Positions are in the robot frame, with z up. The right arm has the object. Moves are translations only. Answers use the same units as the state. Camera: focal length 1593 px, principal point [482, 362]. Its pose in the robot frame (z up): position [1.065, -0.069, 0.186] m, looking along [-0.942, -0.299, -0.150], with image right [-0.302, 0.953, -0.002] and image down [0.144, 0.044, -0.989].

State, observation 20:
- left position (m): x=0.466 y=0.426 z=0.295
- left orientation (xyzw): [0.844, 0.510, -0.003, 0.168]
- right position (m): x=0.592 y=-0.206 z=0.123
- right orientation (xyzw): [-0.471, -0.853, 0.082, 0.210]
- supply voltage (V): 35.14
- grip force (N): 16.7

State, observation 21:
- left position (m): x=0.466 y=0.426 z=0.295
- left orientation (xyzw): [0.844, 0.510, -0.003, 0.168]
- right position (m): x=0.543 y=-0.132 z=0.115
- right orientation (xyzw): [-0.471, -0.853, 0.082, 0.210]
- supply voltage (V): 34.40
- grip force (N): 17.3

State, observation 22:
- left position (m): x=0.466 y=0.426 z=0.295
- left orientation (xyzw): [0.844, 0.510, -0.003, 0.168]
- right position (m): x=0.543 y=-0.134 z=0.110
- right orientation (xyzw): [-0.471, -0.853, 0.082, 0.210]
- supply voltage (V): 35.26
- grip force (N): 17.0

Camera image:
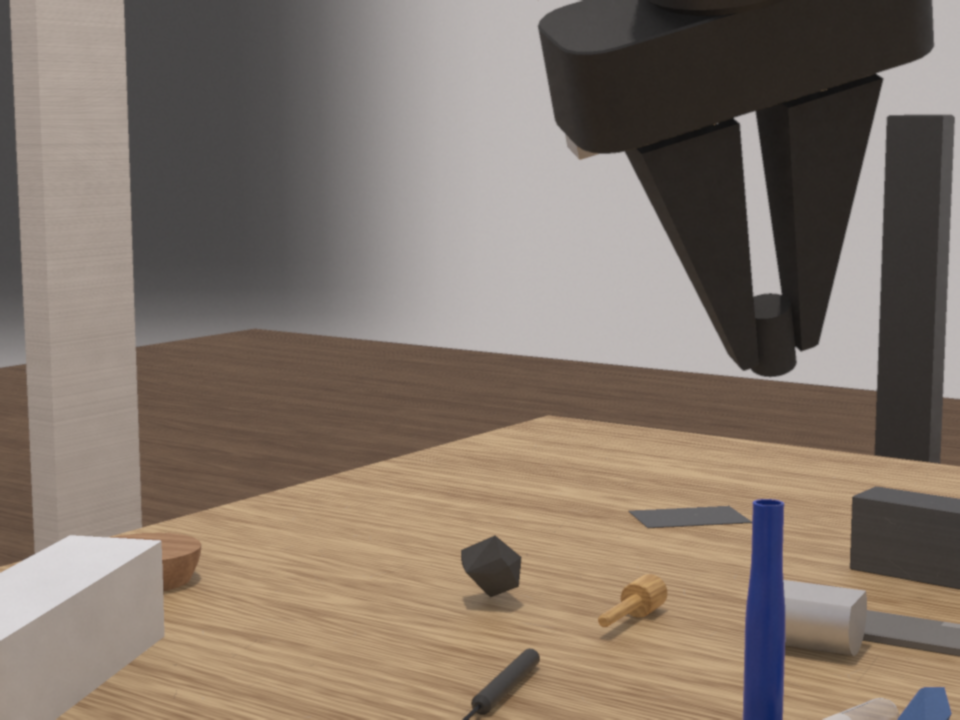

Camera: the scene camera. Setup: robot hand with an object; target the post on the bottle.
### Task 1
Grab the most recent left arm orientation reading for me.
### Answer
[0.844, 0.510, -0.003, 0.168]
